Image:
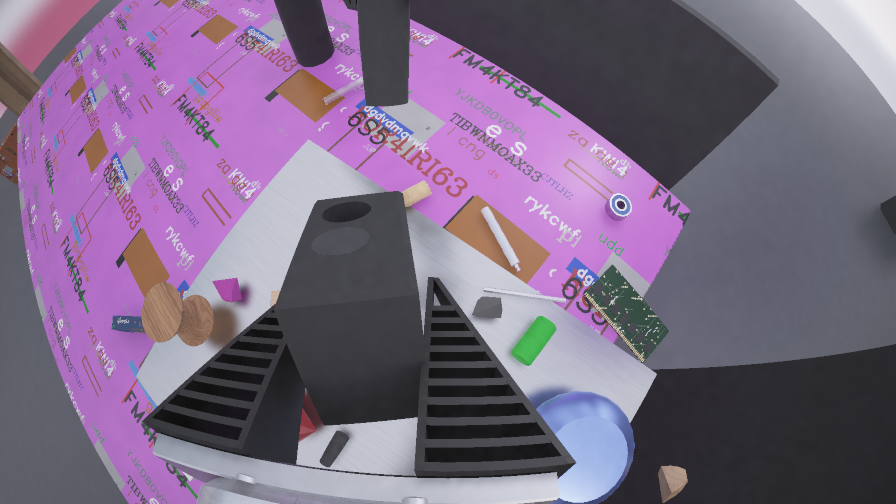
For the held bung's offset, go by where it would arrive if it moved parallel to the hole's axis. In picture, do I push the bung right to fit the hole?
No
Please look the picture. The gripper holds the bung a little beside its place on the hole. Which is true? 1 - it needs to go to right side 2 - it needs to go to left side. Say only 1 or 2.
2
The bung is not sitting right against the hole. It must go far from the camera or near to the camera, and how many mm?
Near to the camera, by 6.9 mm.
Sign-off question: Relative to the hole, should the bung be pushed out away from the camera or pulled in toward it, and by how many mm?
In toward the camera, 6.9 mm
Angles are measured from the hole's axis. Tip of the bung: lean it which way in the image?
Right
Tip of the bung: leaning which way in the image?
Left
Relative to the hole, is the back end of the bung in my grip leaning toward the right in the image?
Yes
